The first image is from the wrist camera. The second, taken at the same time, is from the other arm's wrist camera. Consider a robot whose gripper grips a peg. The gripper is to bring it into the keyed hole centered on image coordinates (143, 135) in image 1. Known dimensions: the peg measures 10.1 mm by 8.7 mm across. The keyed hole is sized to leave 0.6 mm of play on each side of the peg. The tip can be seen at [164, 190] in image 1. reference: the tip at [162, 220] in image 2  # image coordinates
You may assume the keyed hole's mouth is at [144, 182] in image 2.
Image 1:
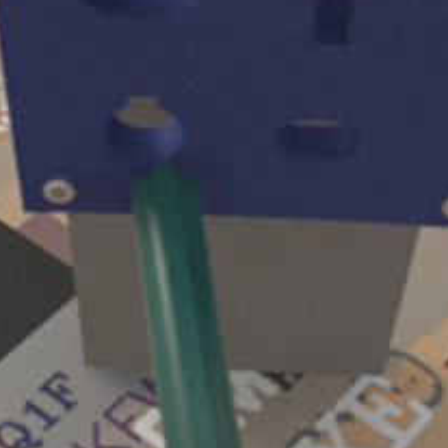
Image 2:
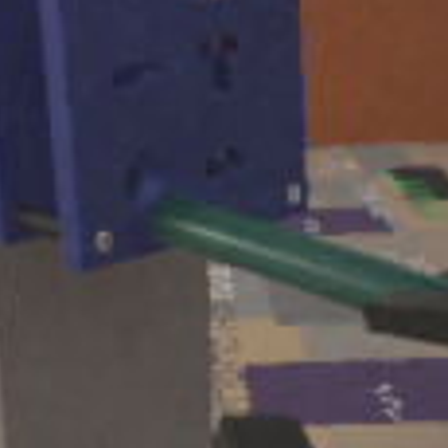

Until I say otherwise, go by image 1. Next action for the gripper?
Swing the peg's tail end 10 degrees to the left and 5 degrees nearer to the camera, pivoting on its tip. Turn it 2 degrees clockwise, as seen from its tail end. Shift the peg 3 mm to the left and 8 mm nearer to the camera. Then slide it straight in.
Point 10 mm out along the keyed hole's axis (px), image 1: [138, 191]
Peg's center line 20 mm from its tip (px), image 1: [183, 320]
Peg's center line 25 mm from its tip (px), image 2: [262, 252]
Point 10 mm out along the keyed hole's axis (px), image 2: [176, 190]
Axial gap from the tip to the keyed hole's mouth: 2 mm
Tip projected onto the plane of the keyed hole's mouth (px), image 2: [156, 218]
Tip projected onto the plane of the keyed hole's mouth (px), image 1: [164, 179]

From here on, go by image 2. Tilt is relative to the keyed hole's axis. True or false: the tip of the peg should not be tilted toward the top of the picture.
True

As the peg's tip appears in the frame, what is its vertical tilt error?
Tip tilted up
